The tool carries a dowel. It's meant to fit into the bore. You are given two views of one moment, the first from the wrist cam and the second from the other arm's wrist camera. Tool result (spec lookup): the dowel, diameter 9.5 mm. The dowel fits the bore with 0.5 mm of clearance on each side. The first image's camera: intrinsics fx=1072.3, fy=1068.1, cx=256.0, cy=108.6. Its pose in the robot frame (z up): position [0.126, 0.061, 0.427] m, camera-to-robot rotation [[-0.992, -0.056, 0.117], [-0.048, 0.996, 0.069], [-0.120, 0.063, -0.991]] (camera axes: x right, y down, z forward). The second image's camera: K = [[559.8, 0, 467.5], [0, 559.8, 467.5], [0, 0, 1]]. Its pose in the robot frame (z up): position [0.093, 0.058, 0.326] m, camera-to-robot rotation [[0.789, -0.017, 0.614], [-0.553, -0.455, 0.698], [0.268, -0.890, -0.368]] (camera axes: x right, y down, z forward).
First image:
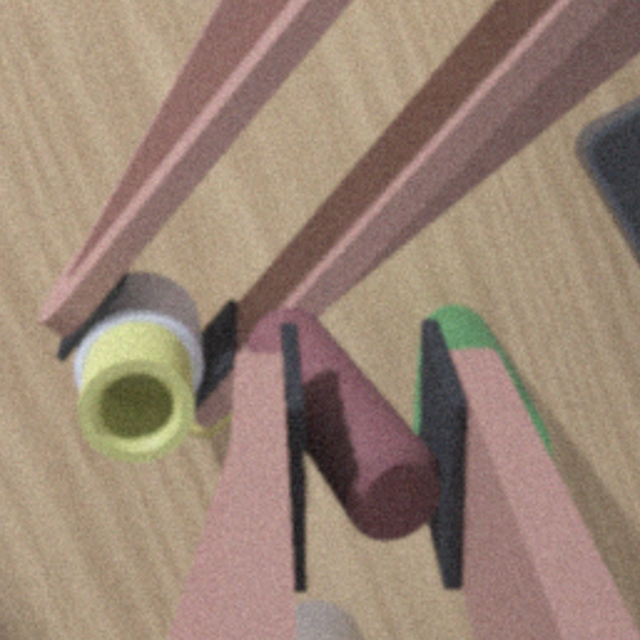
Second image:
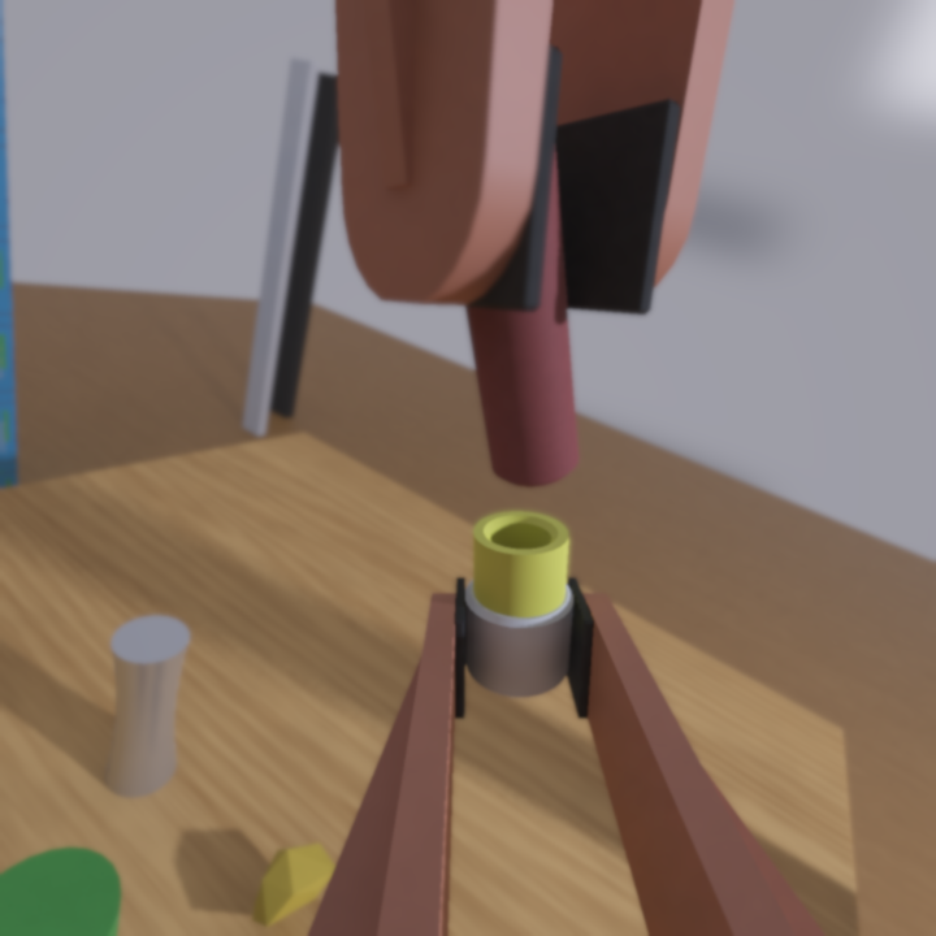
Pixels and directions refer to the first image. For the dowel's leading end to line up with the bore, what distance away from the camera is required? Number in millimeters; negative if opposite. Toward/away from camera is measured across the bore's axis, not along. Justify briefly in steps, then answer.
The first image: tip at (283, 341), bore at (136, 411)
The second image: tip at (535, 469), bore at (520, 531)
Let g be the gap along the axis, d the offset away from the first image's camera, and s the offset to the right in the first image
s ≈ 19.0 mm
In the first image it looks -8.2 mm out along the axis: 0.51 g + 0.86 d - 0.1 s = -8.2
In the second image it looks 6.8 mm out along the axis: 0.89 g + 0.31 d - 0.33 s = 6.8
Solving: g = 21.7 mm, d = -20.2 mm
So: 20.2
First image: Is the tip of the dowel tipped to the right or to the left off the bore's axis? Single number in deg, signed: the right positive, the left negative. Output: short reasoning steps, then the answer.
Tip at (283, 341)
30 mm back along its center line: (390, 484)
If it were straight, that would be at (318, 498)
The difference has a component of 72.8 px to the right
At about 11.2 px/mm, that's 72.8 / 11.2 = 6.5 mm
Its rear end leans asin(6.5 / 30) = 13° that way, so its tip points to the left
So: -13
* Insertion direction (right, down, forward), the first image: [-0.08, -0.25, 0.96]
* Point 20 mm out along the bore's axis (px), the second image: (524, 416)
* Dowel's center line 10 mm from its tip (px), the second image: (525, 383)
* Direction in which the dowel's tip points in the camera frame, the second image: [0.16, 0.86, 0.48]
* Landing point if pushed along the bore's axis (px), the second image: (528, 634)
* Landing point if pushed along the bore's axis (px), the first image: (267, 267)
